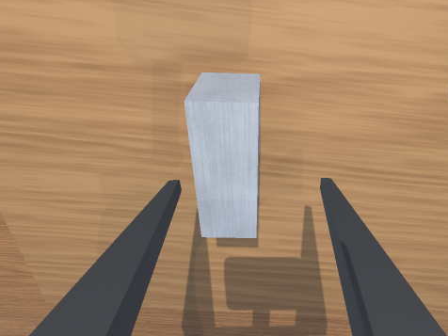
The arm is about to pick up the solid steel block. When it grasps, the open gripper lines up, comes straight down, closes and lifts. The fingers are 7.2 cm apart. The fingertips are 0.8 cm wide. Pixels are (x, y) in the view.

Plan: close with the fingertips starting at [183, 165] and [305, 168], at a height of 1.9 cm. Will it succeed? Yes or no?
Yes
